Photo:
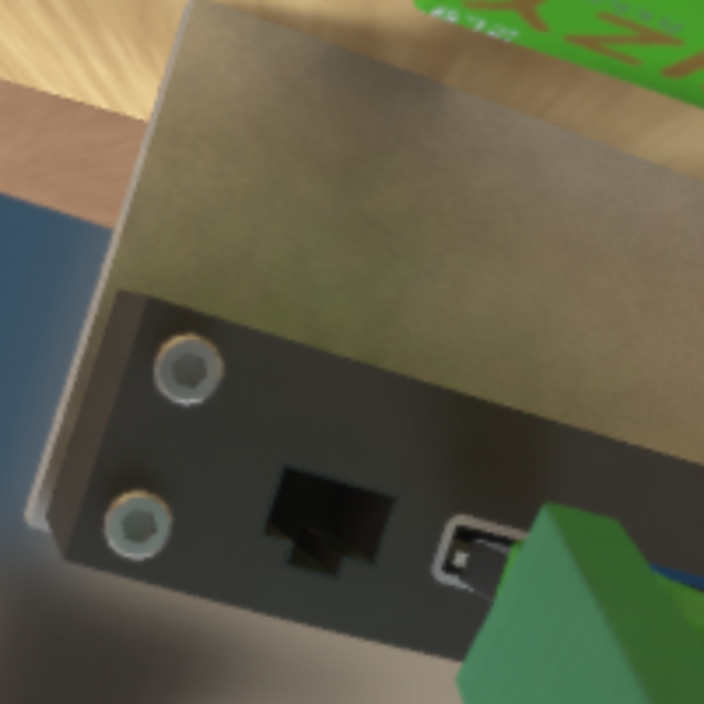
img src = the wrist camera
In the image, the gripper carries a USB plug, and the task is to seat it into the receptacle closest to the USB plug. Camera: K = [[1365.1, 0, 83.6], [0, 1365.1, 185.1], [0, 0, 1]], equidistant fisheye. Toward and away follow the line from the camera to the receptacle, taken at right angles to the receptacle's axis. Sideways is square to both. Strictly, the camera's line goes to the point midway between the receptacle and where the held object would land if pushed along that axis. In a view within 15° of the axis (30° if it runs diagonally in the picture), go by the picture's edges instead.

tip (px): (517, 572)
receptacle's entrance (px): (502, 561)
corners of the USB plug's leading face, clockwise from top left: (471, 537), (574, 563), (560, 605), (457, 581)
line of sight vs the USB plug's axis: 29°
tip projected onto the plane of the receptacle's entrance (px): (500, 563)
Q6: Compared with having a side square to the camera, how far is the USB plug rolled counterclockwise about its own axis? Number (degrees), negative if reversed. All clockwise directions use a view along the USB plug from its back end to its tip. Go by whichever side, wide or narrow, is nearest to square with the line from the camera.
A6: 12
